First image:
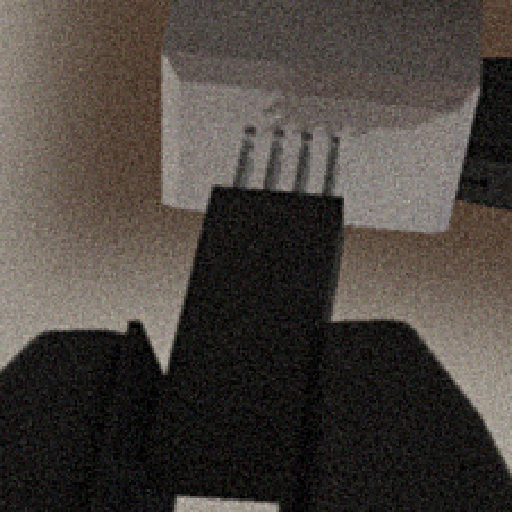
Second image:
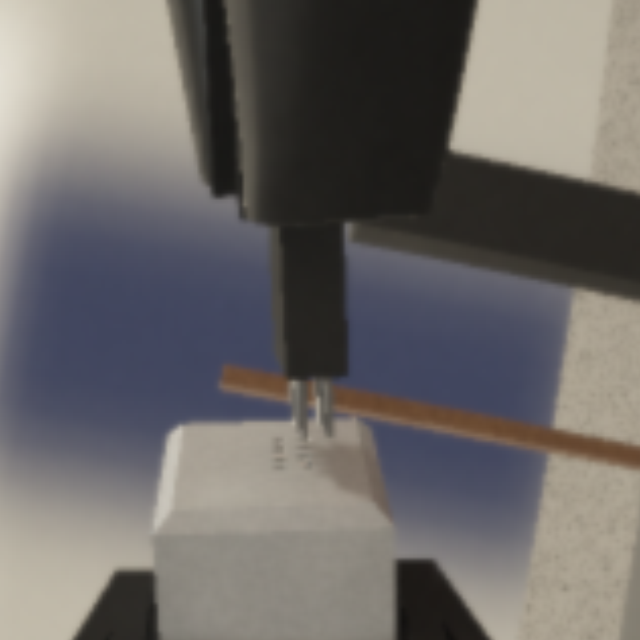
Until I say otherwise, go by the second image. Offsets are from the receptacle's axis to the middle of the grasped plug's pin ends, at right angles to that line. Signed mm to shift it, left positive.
2 mm

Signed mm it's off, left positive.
-2 mm

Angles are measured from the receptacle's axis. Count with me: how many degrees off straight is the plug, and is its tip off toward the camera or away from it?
3 degrees, toward the camera.

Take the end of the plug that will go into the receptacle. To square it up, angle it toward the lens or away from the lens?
Away from the lens

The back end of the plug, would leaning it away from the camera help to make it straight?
No
